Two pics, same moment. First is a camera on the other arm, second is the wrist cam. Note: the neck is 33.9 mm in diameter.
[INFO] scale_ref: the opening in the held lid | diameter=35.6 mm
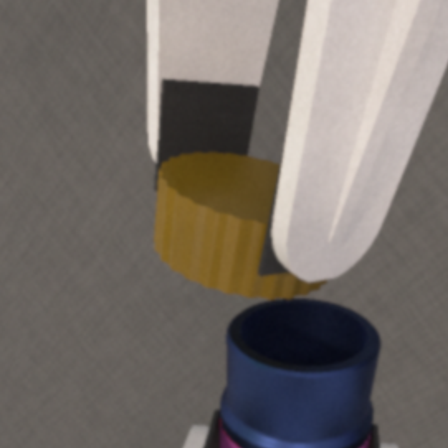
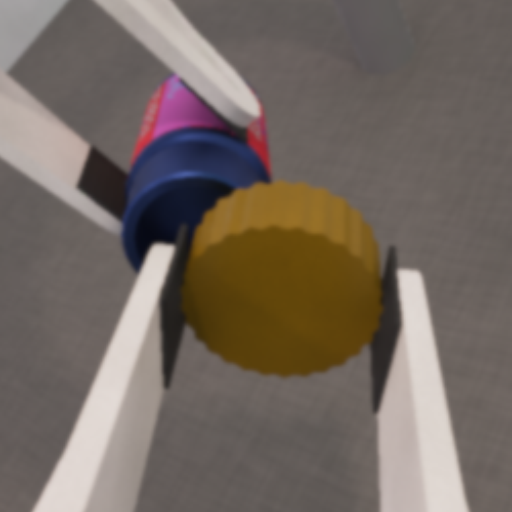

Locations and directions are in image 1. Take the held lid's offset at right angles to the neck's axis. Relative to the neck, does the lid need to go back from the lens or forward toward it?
Forward toward the lens, 13.5 mm.

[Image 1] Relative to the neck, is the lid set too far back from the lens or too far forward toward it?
Too far back from the lens, 13.5 mm.

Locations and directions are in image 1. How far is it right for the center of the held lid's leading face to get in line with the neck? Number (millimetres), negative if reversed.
14.2

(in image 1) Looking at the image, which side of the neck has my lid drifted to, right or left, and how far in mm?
Left, 14.2 mm

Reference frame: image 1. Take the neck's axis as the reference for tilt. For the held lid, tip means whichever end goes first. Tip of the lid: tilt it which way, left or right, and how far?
9° to the right

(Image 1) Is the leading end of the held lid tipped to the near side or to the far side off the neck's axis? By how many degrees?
far side, 1°
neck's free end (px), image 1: (303, 331)
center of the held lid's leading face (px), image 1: (243, 254)
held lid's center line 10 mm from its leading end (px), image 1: (251, 210)
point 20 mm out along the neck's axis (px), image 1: (312, 241)
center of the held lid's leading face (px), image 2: (284, 261)
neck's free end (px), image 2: (195, 241)
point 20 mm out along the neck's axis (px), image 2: (191, 291)
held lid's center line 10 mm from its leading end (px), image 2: (281, 291)
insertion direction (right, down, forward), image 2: [-0.01, -0.56, 0.83]
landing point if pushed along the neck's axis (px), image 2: (281, 234)
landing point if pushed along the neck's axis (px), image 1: (242, 300)

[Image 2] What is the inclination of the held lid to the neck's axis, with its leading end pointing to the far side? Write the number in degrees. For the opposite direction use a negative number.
-6

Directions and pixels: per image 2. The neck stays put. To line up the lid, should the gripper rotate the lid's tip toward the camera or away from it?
Rotate the tip 6° away from the camera.
